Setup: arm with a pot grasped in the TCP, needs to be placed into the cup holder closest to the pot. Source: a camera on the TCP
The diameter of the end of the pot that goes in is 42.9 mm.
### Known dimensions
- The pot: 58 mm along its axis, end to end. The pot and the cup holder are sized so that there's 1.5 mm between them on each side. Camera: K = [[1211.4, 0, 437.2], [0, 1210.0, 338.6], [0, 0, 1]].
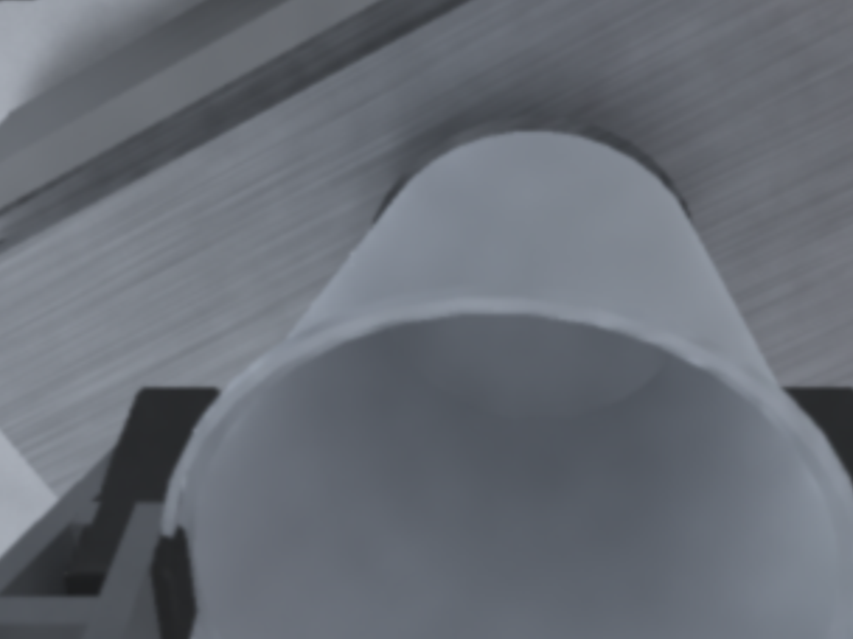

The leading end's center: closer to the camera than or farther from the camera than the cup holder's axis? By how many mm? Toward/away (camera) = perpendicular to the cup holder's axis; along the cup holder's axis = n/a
Closer, 2.8 mm

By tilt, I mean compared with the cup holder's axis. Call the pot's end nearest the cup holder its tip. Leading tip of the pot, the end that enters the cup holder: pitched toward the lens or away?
Toward the lens

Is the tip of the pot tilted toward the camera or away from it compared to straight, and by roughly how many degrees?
Toward the camera, 1.9°
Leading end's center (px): [534, 286]
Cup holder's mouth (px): [530, 277]
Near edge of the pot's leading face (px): [510, 133]
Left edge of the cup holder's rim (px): [366, 303]
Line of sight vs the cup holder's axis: 26.2°
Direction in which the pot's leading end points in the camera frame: [0.11, -0.52, 0.84]
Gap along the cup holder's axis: 8.7 mm
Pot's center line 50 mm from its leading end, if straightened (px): [571, 523]
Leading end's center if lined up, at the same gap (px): [534, 305]
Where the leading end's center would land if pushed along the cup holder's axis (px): [530, 258]
